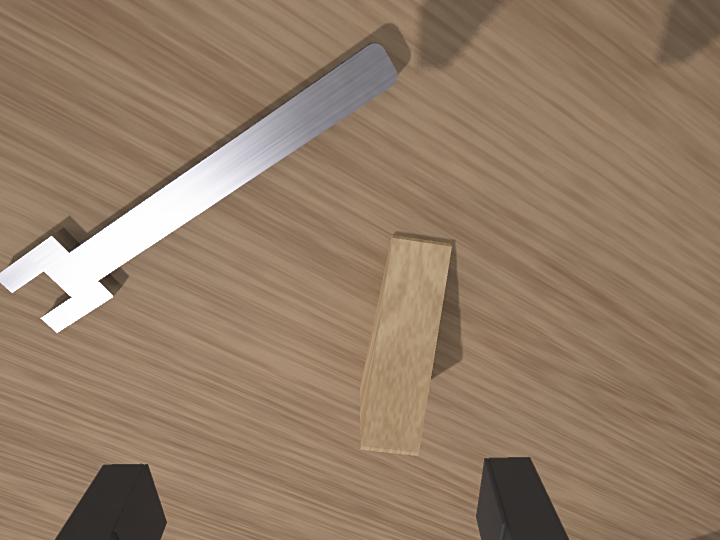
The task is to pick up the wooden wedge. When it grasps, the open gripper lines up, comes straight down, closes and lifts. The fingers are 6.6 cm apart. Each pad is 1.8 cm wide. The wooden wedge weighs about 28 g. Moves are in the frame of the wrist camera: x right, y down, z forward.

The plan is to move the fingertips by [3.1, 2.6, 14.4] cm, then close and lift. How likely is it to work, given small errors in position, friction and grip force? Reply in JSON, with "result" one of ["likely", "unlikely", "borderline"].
{"result": "borderline"}
